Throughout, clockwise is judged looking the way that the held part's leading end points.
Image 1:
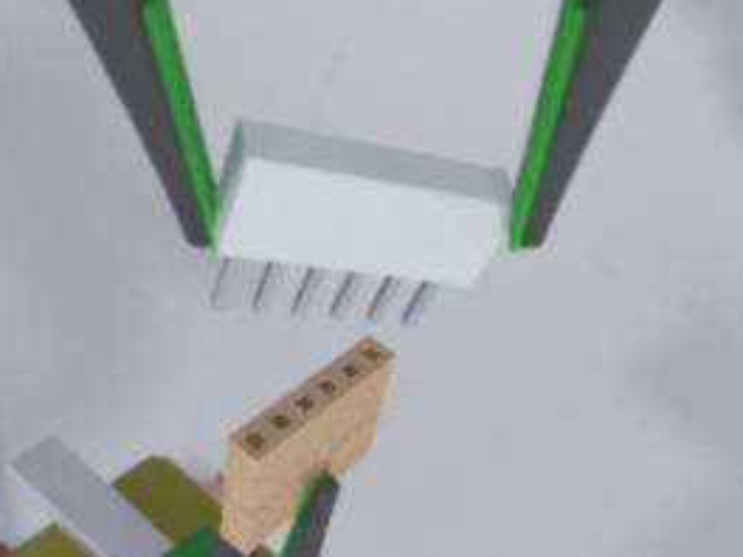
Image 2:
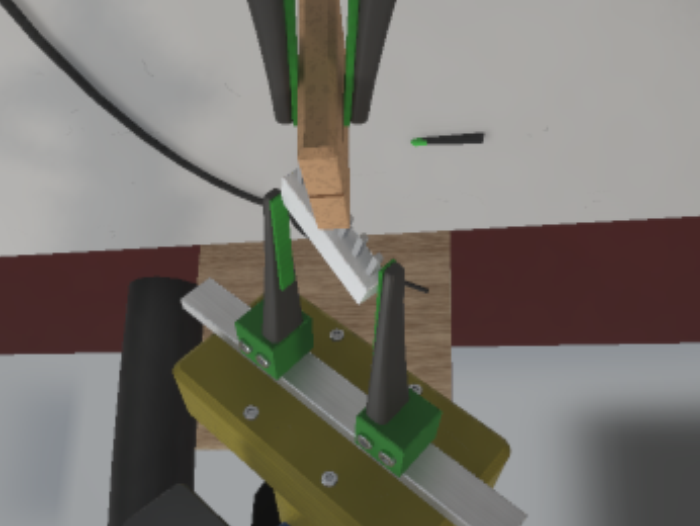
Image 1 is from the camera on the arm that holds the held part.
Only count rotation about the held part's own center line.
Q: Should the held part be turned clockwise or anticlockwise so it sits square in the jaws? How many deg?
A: clockwise, 13°
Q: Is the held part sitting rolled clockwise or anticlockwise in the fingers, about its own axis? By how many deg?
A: anticlockwise, 13°
